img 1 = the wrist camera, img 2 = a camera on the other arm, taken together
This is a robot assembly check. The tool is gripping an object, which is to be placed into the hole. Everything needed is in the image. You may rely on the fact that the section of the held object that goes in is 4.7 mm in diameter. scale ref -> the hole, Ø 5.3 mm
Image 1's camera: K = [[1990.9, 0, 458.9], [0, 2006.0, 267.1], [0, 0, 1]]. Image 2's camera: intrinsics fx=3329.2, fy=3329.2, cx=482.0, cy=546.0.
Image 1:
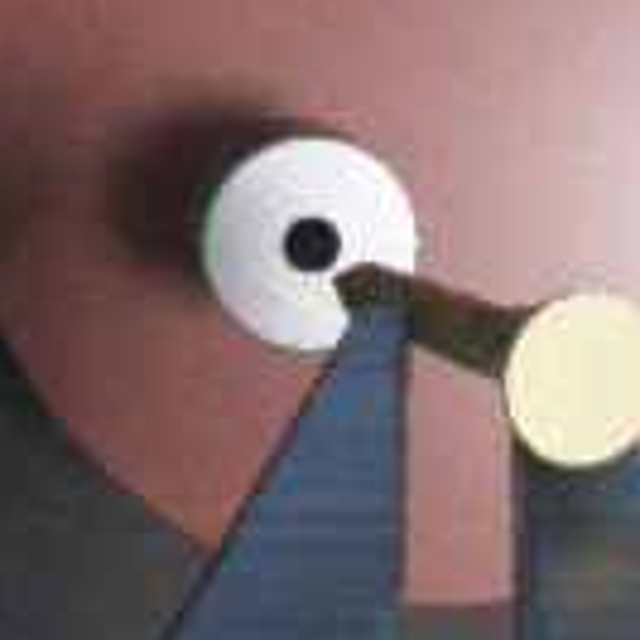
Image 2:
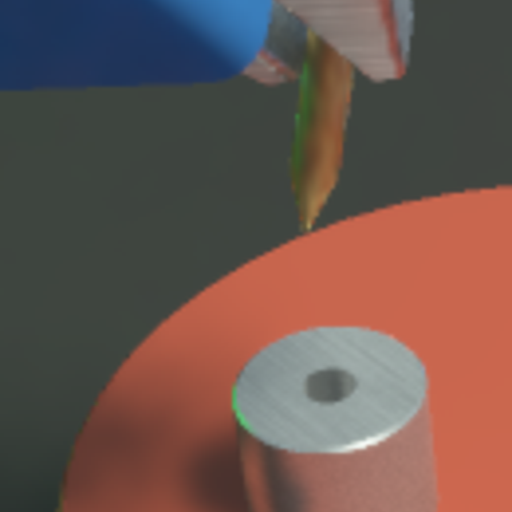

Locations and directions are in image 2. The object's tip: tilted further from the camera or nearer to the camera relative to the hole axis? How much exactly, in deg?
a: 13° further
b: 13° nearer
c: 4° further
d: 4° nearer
c

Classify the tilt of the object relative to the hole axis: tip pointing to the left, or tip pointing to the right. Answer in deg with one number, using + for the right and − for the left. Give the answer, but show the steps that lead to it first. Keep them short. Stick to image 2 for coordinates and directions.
Tip at (305, 228)
10 mm back along its center line: (317, 146)
If it were straight, that would be at (294, 142)
The difference has a component of 21.9 px to the right
At about 10.84 px/mm, that's 21.9 / 10.84 = 2.0 mm
Its tail end leans asin(2.0 / 10) = 12° that way, so its tip points to the left
Answer: -12

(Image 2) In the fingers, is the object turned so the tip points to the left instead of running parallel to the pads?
yes

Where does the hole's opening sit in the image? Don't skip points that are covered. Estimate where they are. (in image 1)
(312, 245)

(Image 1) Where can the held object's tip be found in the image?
(335, 278)

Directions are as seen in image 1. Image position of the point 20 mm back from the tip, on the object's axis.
(433, 317)

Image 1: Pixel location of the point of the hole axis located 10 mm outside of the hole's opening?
(327, 263)

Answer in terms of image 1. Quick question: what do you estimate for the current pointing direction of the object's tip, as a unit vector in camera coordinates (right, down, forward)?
[-0.40, -0.13, 0.91]

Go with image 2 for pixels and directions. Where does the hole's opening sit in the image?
(329, 385)

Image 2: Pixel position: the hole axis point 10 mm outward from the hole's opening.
(319, 306)

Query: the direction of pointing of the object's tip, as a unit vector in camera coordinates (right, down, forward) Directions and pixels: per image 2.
[-0.15, 0.69, 0.71]

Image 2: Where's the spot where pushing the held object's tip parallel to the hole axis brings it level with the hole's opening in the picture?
(324, 382)

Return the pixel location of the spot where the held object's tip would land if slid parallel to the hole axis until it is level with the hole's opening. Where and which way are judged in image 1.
(305, 241)

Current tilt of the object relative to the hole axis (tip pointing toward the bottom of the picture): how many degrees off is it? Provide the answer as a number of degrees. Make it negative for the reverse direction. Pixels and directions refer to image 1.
1

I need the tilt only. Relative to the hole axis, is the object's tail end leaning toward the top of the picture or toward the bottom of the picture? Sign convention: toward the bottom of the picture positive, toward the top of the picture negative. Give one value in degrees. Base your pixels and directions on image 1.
-1

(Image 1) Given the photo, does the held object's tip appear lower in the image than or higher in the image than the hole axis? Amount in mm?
0.4 mm higher
